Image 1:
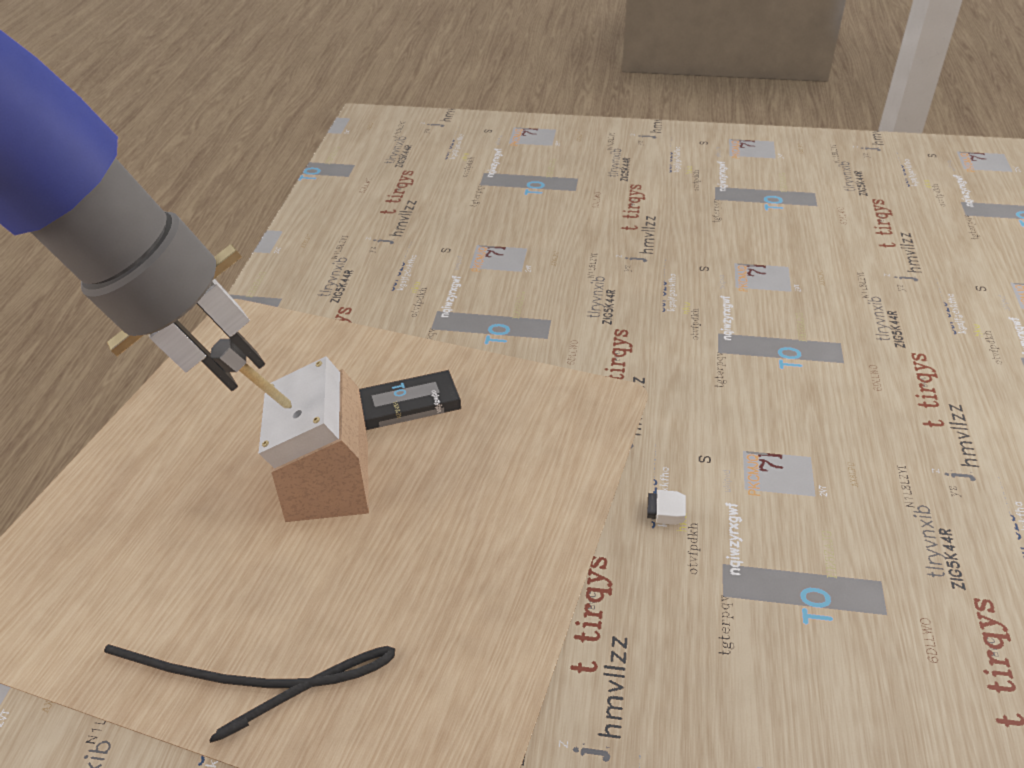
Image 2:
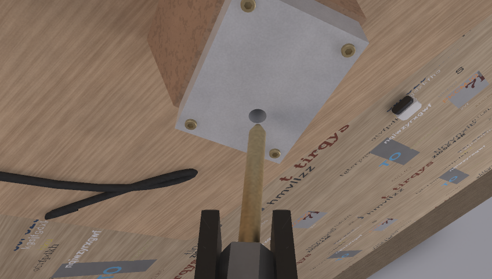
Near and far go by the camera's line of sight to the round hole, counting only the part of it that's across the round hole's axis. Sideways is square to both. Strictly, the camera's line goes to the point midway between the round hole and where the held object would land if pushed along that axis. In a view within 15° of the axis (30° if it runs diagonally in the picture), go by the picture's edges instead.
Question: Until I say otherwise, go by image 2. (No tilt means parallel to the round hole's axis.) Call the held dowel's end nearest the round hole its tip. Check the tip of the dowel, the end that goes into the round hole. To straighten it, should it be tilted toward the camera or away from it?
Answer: Away from it

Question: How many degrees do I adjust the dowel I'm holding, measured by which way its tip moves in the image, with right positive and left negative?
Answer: -5°
